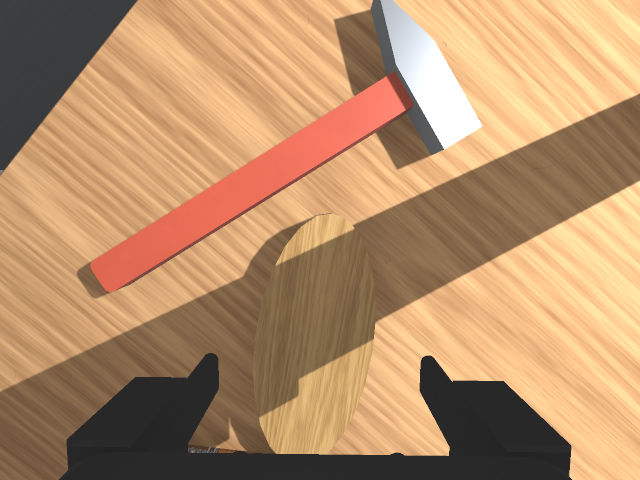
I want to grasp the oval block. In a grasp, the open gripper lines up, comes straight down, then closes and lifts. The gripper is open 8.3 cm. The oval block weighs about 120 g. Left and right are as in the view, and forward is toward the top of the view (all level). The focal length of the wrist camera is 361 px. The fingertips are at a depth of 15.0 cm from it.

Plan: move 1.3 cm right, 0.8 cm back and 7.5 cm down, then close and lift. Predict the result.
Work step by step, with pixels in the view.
Open fingertips: (273, 330) and (406, 332)
Their height above the table: 0.8 cm
Way in: a finger hits the oval block at (267, 330).
Answer: A finger hits the oval block on the way in.

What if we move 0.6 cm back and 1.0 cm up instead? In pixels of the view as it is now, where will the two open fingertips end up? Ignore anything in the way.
(213, 399) and (425, 401)

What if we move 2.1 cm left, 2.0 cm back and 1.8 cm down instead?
(186, 394) and (362, 396)

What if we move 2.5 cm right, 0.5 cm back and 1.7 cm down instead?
(284, 366) and (463, 368)

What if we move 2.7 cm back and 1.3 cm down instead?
(229, 416) and (409, 418)
